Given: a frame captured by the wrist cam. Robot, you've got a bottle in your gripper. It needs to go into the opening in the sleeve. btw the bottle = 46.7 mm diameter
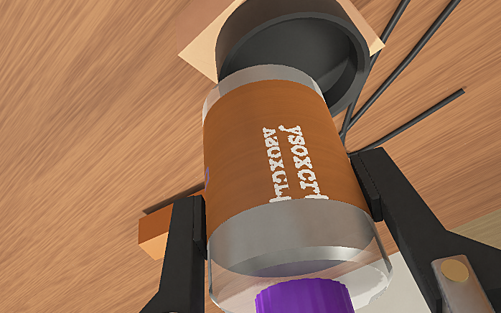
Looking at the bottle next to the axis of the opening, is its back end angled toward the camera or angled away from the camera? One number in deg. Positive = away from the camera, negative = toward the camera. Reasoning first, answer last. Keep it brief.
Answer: If it were straight, the bottle would be seen about 44° from end-on
It's seen about 45° from end-on
Its back end leans 45 - 44 = 1° away from the camera, so its leading end points toward the camera
Final answer: 1
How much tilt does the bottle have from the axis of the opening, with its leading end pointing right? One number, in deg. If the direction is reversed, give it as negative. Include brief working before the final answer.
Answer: Leading end at (261, 108)
50 mm back along its center line: (286, 227)
If it were straight, that would be at (288, 224)
The difference has a component of 3.5 px left
At about 3.45 px/mm, that's 3.5 / 3.45 = 1.0 mm
Its back end leans asin(1.0 / 50) = 1° that way, so its leading end points right
Final answer: 1
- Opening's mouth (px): (293, 80)
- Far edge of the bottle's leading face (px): (273, 141)
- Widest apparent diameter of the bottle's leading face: 109 px
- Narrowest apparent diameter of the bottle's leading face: 77 px
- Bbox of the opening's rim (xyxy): [229, 22, 359, 126]
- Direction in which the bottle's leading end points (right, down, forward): [-0.04, -0.68, 0.73]
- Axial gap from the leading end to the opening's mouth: 9.9 mm
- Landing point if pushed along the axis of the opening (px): (257, 92)
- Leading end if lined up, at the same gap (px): (299, 96)
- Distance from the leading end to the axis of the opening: 15.3 mm
